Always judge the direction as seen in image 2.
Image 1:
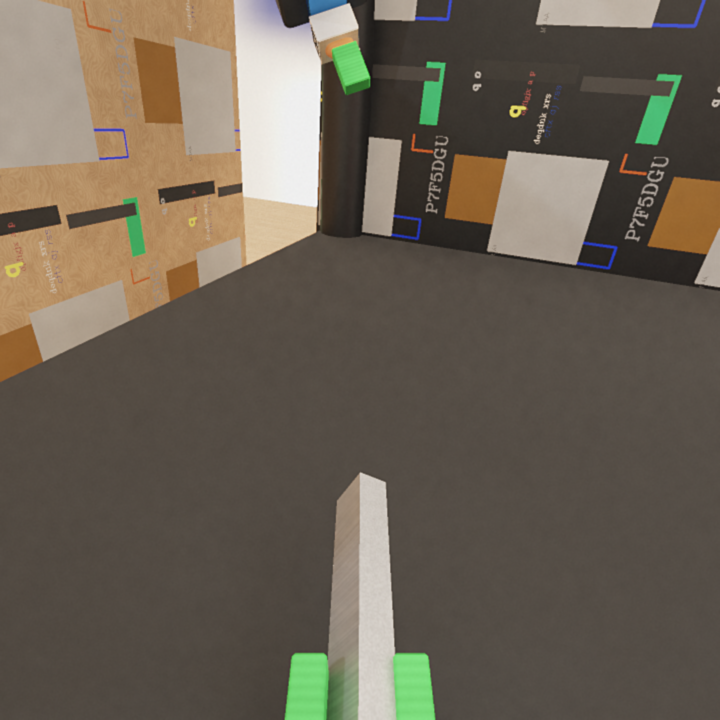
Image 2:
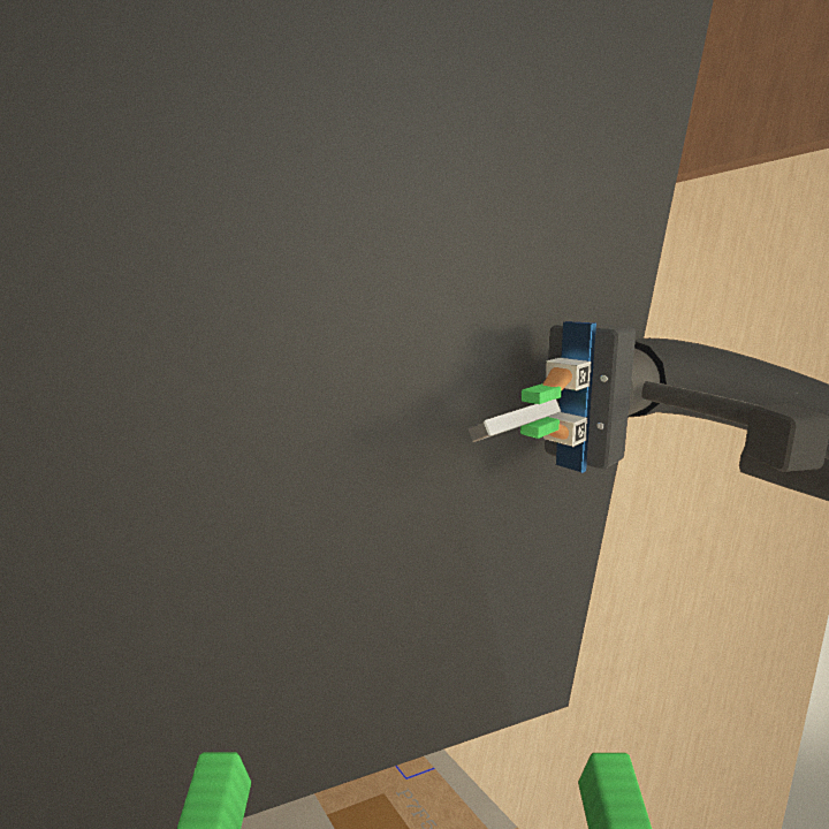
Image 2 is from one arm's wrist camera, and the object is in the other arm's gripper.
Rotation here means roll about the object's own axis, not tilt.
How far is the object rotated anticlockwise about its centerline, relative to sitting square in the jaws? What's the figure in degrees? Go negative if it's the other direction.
29
